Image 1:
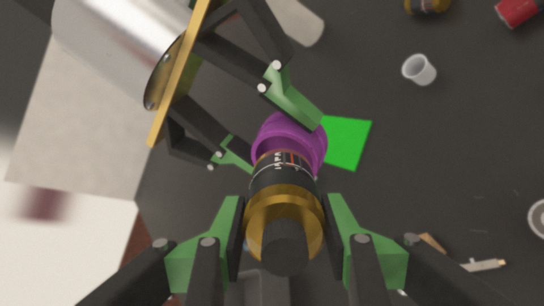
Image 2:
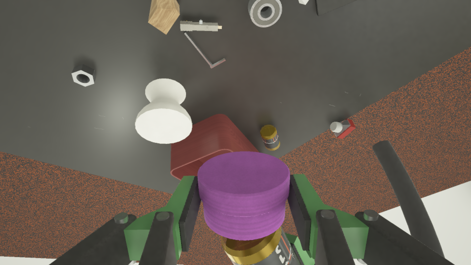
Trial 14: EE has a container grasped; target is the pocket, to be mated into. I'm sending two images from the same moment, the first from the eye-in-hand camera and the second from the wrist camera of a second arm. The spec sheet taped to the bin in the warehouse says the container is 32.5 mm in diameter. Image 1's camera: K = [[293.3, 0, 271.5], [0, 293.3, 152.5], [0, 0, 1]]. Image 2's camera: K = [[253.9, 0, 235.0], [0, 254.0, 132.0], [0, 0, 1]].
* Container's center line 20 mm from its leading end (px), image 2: [261, 250]
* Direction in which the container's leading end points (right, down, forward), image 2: [-0.41, -0.82, -0.39]
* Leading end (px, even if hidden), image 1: [282, 175]
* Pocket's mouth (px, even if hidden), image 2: [244, 211]
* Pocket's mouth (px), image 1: [283, 161]
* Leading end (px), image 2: [246, 226]
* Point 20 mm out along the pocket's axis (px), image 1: [272, 183]
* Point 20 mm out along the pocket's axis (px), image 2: [244, 243]
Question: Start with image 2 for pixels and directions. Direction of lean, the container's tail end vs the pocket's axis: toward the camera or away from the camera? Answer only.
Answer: Away
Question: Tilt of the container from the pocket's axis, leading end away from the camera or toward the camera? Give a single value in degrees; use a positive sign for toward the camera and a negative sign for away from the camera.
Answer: 6.4
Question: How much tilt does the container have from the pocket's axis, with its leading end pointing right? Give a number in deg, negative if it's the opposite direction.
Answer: -22.7
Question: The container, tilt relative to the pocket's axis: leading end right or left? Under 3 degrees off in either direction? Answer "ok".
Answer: Left
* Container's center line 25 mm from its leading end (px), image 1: [282, 197]
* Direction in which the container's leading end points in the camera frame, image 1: [0.02, -0.35, 0.94]
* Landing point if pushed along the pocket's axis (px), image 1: [287, 162]
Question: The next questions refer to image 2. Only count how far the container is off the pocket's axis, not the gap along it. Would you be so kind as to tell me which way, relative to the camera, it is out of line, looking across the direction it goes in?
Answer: Away from the camera
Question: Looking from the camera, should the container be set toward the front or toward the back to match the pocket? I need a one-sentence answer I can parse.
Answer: It should be set toward the front.
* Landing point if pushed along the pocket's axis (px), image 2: [246, 208]
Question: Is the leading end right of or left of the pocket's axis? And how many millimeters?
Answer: 1 mm right
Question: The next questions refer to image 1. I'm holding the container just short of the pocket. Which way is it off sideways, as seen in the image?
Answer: Right.
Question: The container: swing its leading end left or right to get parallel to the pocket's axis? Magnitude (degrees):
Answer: 10.7 degrees right
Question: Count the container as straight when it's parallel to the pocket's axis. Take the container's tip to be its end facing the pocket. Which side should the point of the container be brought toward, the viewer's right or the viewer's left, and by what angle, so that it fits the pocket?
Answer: The viewer's right, 10.7°
